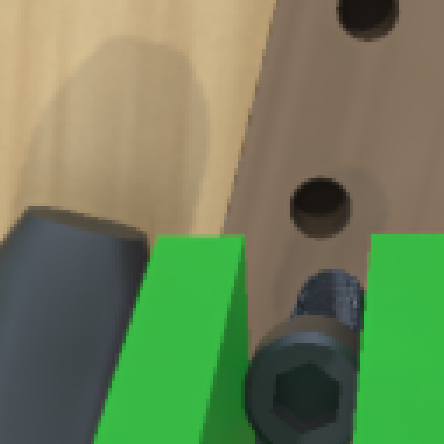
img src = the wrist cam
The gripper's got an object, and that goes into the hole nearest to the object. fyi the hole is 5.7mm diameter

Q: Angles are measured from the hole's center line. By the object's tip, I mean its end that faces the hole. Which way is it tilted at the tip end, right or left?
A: right
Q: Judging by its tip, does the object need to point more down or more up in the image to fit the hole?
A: down
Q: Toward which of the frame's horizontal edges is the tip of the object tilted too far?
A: Toward the top edge
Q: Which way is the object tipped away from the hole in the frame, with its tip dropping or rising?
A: rising
